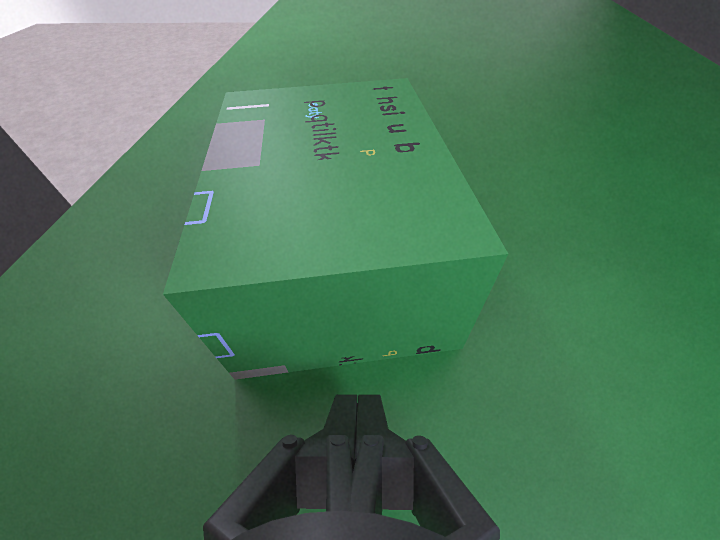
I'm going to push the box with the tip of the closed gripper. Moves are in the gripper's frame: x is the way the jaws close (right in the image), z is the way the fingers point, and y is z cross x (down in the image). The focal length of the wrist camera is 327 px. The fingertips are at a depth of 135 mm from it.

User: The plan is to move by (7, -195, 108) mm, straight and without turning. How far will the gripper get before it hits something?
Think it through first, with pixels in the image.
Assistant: Path of the gripper's tip: (358, 414) to (371, 42)
Height above the table: 26 mm to 99 mm
After 30 mm, a finger hits the box at (340, 323).
Answer: About 30 mm

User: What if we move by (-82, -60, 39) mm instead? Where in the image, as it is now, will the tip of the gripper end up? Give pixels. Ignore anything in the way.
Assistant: (200, 260)
